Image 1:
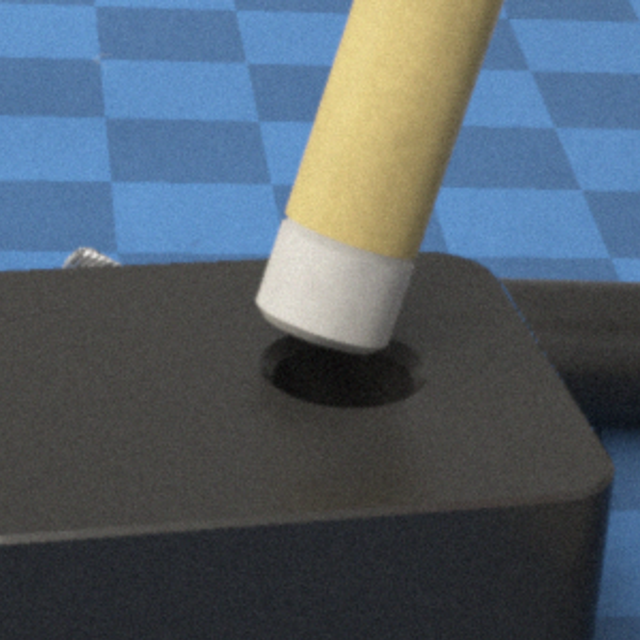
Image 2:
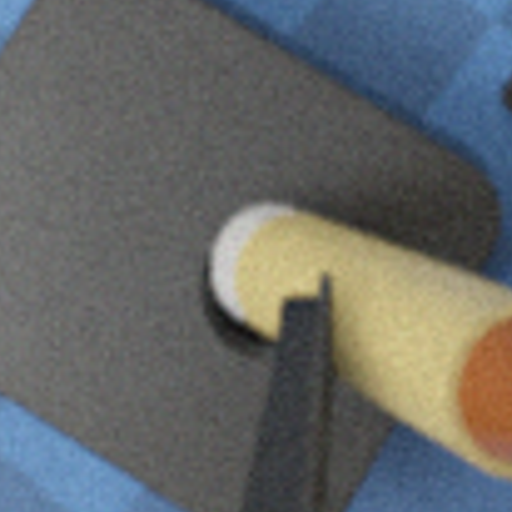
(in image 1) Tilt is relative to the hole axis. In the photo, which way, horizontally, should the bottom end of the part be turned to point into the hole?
Right
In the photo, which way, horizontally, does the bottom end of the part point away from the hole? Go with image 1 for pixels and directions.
Left
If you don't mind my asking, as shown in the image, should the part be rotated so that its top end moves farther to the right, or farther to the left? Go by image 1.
Its top end should move 15° farther to the left.
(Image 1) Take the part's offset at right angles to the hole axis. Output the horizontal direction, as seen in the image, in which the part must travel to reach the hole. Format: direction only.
right
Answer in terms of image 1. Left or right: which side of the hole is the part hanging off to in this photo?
left
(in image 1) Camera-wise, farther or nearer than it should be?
Farther
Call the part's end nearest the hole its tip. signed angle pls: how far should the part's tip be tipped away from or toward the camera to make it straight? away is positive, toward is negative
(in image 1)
+16°
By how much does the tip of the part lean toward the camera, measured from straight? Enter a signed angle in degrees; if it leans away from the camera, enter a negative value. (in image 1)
16°
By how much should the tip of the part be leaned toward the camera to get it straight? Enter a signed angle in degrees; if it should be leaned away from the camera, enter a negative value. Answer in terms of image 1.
-16°
